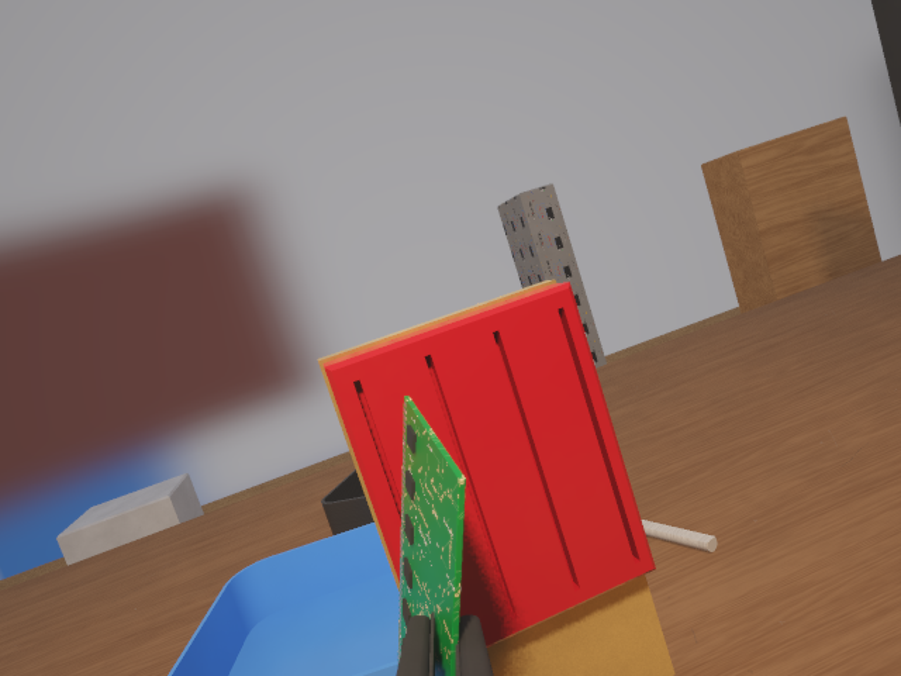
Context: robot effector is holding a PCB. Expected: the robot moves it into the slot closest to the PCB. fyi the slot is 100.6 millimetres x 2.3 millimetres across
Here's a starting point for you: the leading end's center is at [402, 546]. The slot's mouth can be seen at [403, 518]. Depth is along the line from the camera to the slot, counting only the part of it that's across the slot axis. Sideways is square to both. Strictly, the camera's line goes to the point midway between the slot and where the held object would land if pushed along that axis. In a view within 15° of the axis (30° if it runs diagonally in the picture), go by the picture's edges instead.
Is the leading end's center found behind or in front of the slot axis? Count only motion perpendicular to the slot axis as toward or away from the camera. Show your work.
Leading end at [402, 546], slot at [403, 518]
Gap along the axis ≈ 15.2 mm
Pushed straight in, it lands at [395, 529]
Its miss has a component of 6.5 px away from the viewer
Scale that way ≈ 2.81 px/mm
Offset = 6.5 / 2.81 = 2.3 mm
Answer: behind

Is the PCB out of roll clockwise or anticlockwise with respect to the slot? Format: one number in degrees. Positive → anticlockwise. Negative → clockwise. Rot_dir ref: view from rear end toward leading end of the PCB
-18

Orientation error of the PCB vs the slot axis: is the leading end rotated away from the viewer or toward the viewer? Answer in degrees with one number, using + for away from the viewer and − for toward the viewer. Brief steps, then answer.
If it were straight, the PCB would be seen about 23° from end-on
It's seen about 33° from end-on
Its rear end leans 33 - 23 = 10° away from the viewer, so its leading end points toward the viewer
Answer: -10
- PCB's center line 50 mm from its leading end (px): [444, 658]
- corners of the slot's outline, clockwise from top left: [354, 387], [361, 385], [450, 643], [444, 645]
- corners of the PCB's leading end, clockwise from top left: [403, 404], [408, 404], [402, 674], [397, 675]
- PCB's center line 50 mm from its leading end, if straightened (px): [435, 625]
